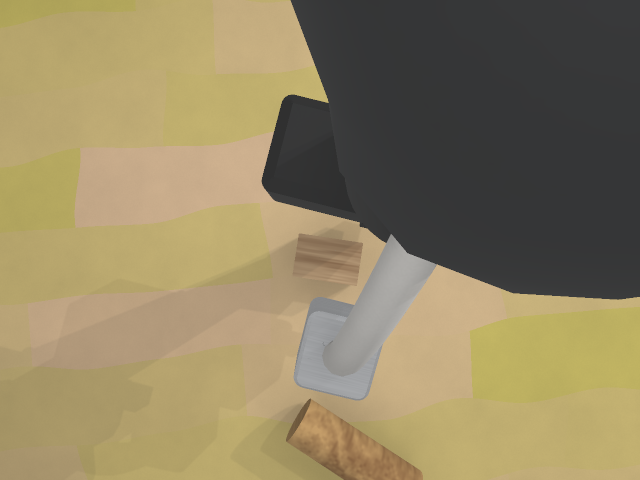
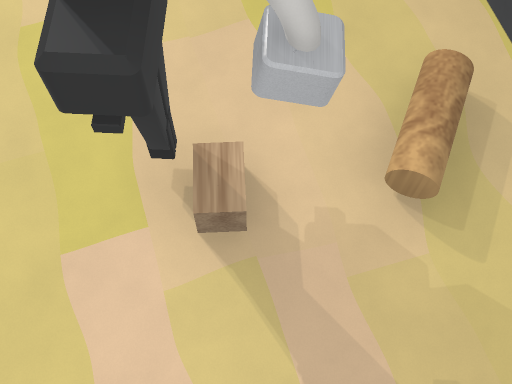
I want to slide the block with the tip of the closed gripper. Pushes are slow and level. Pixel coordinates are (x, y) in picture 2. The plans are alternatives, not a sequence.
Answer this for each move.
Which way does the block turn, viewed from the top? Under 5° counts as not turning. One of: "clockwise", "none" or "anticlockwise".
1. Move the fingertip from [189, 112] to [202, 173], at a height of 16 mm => anticlockwise
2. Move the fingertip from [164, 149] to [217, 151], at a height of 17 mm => clockwise
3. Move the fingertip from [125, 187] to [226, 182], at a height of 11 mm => clockwise
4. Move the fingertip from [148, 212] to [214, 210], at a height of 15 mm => anticlockwise
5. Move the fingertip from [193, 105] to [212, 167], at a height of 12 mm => none
